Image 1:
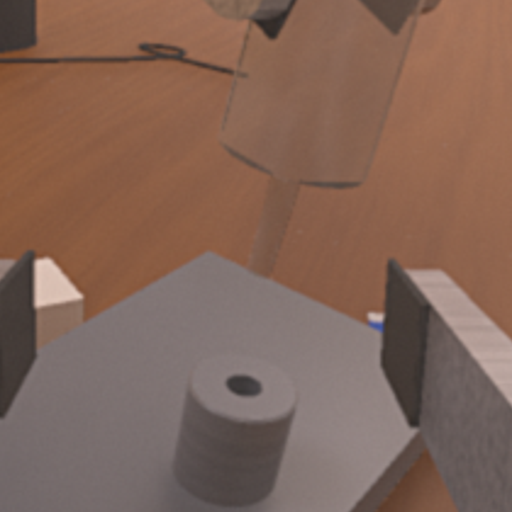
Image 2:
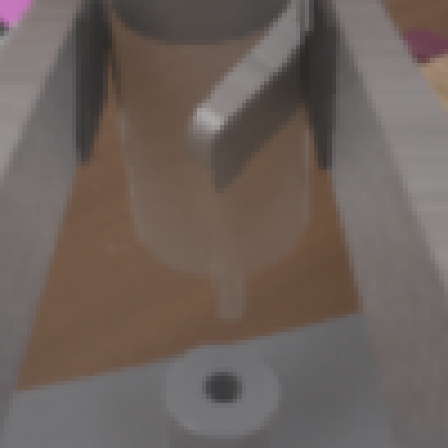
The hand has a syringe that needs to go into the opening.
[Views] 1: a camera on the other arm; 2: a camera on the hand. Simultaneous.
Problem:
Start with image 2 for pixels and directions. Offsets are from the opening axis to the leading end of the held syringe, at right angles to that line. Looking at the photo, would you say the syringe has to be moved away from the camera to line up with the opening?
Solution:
Yes
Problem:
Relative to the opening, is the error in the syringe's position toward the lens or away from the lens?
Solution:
Toward the lens
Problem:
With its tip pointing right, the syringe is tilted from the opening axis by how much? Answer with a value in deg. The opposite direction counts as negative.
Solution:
5
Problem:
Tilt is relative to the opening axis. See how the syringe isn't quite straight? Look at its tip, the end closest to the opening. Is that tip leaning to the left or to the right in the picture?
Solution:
Right
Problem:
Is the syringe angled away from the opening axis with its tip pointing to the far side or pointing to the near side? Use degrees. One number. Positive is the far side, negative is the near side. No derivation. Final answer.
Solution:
0
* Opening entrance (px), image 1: (244, 385)
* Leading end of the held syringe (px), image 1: (258, 271)
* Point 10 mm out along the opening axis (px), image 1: (257, 329)
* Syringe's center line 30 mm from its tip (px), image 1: (319, 65)
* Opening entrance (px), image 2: (223, 387)
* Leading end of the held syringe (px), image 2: (230, 310)
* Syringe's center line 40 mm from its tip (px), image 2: (208, 56)
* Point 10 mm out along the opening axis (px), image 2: (225, 343)
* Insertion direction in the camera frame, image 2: [-0.03, 0.83, 0.56]
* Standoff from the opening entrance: 18.7 mm
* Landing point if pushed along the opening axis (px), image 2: (226, 397)
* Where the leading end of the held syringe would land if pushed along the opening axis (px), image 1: (234, 380)
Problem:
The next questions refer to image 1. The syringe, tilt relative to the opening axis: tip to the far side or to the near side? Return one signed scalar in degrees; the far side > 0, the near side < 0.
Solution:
-4
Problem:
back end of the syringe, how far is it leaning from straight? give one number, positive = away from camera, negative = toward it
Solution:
+4°
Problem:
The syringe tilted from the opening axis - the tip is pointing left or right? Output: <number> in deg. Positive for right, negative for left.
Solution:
-4
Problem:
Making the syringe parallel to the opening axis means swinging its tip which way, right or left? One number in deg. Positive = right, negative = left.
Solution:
4
